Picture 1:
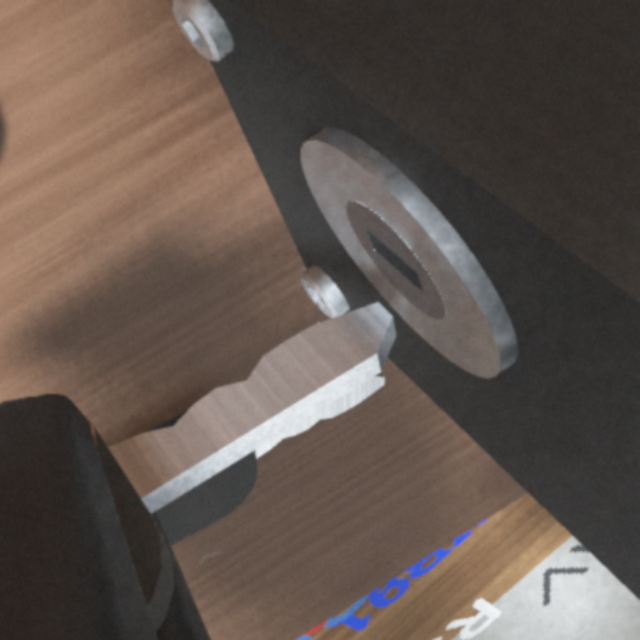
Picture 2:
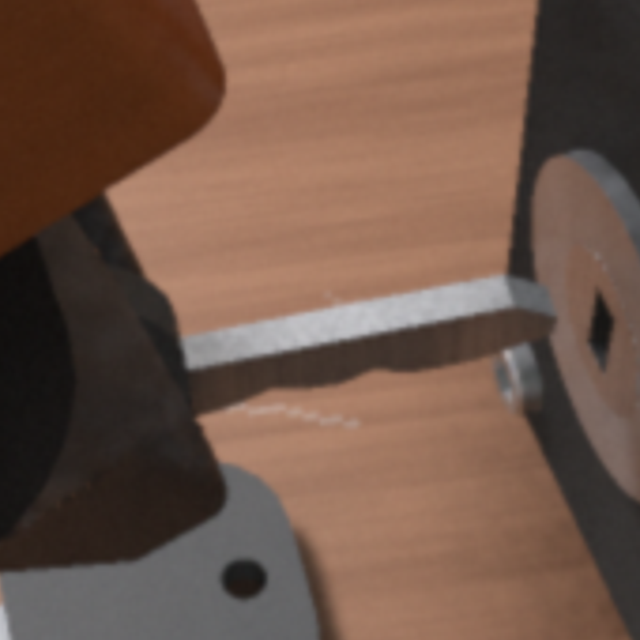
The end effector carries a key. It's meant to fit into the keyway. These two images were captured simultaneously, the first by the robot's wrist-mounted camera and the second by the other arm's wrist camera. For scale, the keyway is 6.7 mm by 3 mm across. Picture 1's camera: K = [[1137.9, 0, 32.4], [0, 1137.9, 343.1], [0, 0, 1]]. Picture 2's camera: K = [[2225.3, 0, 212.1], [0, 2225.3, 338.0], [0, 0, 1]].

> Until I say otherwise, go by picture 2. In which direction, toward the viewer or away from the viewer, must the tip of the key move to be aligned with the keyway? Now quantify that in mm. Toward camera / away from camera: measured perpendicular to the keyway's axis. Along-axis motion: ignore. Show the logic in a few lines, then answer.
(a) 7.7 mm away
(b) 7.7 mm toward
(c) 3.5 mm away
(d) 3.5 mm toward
Picture 2: leading end at (550, 309), keyway at (601, 331)
Picture 1: leading end at (387, 318), keyway at (394, 260)
Let g be the gap along the axis, d the offset away from picture 2's camera, and s the offset downward in picture 2
s ≈ -2.3 mm
In picture 2 it looks 2.8 mm out along the axis: 0.95 g + 0.3 d = 2.8
In picture 1 it looks 3.4 mm across the axis (down is positive): -1.0 d + 0.06 s = 3.4
Solving: g = 4.1 mm, d = -3.5 mm
Answer: c
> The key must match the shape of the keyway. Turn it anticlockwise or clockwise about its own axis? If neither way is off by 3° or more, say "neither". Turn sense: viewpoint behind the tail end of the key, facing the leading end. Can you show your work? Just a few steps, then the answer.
Across its leading end, its midline runs from (545, 294) to (556, 324)
Matched to the keyway, that would run from (545, 294) to (556, 324)
So it's rolled about 0°
Answer: neither
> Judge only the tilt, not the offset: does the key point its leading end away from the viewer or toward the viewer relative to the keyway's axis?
toward
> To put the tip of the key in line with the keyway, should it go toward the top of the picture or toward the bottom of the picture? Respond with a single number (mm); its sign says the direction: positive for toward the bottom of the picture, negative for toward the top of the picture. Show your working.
Leading end at (550, 309), keyway at (601, 331)
Gap along the axis ≈ 4.0 mm
Pushed straight in, it lands at (607, 293)
Its miss has a component of 34.9 px toward the top of the picture
Scale that way ≈ 14.94 px/mm
Offset = 34.9 / 14.94 = 2.3 mm
Answer: 2.3
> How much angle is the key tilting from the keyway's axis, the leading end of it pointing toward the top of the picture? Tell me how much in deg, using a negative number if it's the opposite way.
-5
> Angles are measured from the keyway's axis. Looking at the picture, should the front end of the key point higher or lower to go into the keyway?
higher
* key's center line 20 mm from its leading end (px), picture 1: (174, 449)
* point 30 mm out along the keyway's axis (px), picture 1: (104, 478)
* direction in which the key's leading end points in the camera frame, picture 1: [0.85, -0.52, 0.02]
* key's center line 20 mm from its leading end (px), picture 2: (254, 367)
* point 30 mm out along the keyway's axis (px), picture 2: (178, 452)
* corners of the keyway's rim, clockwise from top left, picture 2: (597, 285), (615, 319), (605, 376), (588, 342)
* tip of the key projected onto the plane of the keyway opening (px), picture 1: (428, 288)
